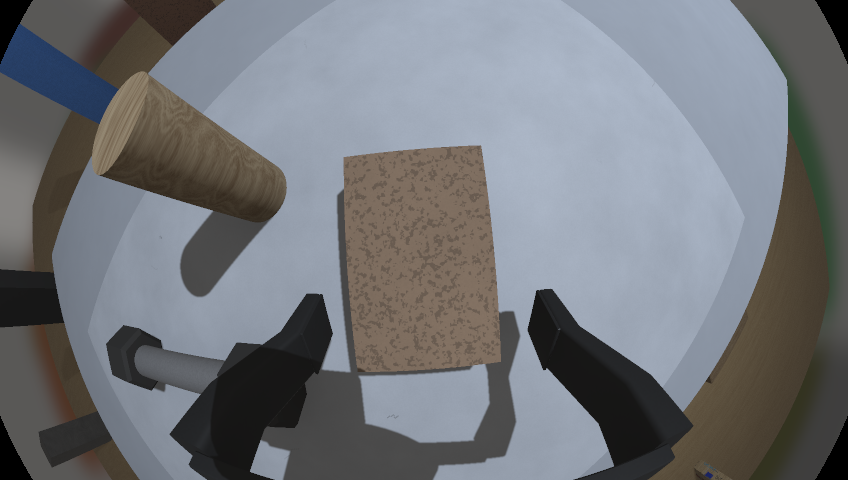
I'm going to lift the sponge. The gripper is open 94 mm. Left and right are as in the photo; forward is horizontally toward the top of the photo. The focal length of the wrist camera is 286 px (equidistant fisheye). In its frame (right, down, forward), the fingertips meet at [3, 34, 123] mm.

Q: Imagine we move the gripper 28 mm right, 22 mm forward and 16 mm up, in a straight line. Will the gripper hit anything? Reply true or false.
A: true

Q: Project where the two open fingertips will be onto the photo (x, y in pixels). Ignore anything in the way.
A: [381, 269] and [601, 262]

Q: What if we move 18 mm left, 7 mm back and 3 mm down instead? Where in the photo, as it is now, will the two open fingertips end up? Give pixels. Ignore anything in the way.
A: [297, 324] and [493, 325]

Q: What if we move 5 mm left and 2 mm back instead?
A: [319, 318] and [522, 315]
